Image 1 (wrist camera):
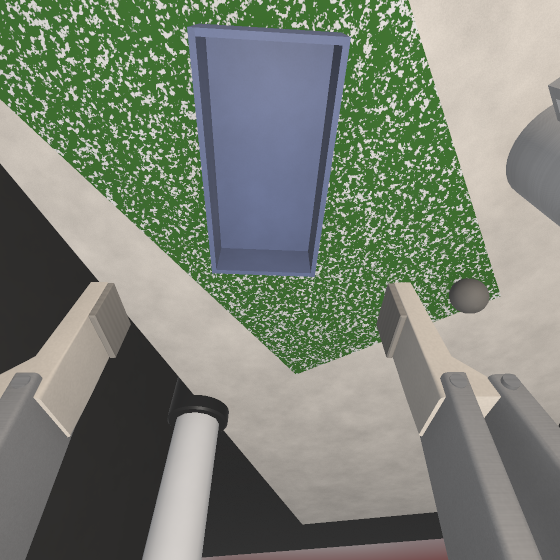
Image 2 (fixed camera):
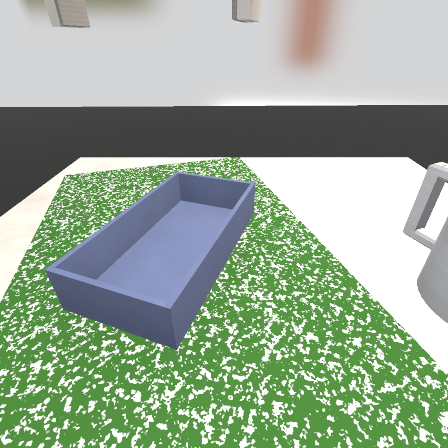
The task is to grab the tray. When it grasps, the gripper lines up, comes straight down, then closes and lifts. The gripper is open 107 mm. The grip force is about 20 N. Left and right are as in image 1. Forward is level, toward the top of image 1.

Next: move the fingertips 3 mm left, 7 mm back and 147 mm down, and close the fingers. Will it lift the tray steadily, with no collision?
Yes.
